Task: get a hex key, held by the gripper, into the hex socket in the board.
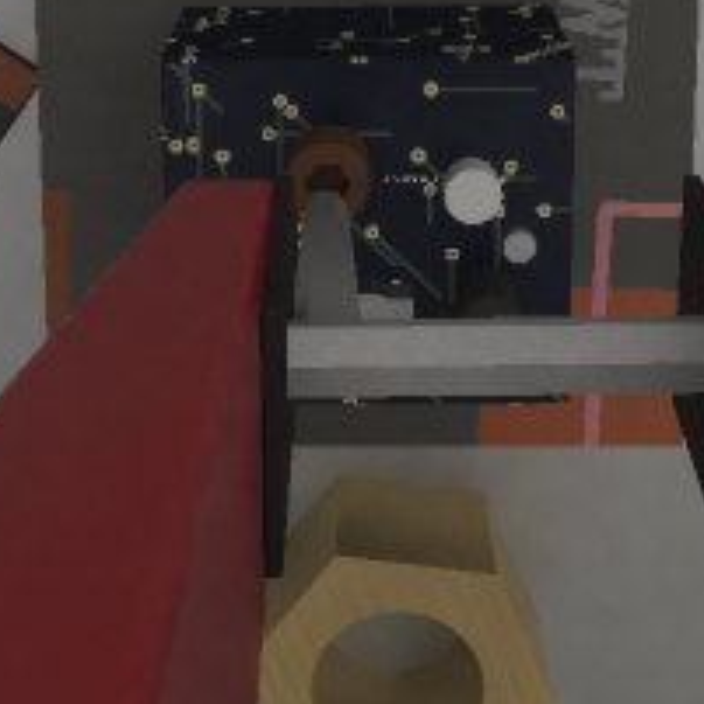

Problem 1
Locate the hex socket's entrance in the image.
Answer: [327, 184]

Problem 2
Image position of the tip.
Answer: [326, 211]

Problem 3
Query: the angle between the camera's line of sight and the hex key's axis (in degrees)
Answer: 7°

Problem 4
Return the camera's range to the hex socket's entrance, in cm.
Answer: 17.9 cm

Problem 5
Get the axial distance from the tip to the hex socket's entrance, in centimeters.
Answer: 0.82 cm

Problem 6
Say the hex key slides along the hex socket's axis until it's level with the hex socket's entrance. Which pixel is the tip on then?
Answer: [327, 183]

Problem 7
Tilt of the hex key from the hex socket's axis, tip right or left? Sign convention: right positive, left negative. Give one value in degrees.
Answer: 0

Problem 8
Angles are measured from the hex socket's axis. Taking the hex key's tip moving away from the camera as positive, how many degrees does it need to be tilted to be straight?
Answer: -14°

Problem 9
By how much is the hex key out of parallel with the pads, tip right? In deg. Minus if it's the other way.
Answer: -2
